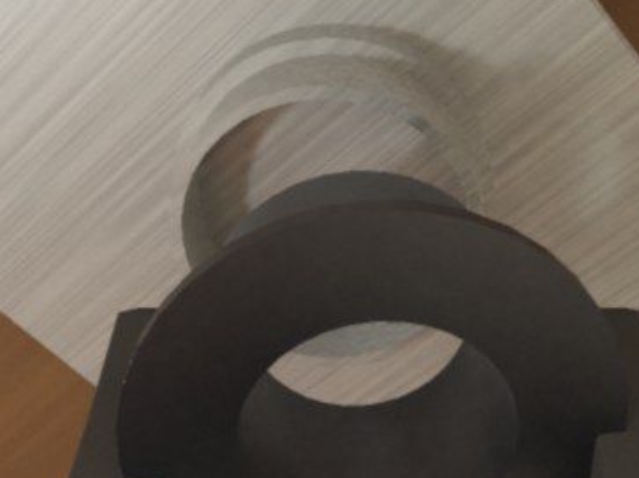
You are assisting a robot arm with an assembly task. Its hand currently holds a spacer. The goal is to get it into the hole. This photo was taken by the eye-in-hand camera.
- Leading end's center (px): [358, 312]
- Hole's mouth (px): [327, 238]
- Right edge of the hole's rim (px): [470, 255]
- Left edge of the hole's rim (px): [181, 222]
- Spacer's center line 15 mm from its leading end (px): [371, 397]
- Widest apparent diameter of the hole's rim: 291 px
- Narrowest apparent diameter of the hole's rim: 256 px
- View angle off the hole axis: 28°
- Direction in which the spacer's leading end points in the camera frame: [-0.10, -0.47, 0.88]
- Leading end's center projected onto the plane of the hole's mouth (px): [365, 220]
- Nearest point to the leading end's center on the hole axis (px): [313, 332]
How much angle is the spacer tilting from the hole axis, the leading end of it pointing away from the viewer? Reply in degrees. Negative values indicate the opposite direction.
3
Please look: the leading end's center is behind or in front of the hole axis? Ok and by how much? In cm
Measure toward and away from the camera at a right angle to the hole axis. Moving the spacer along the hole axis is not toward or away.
0.31 cm in front
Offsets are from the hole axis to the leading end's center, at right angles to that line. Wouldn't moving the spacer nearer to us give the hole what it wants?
No
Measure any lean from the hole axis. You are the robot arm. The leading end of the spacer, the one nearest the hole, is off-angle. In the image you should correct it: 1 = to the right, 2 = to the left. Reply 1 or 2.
1
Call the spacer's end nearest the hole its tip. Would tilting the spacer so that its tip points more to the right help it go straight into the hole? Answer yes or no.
yes
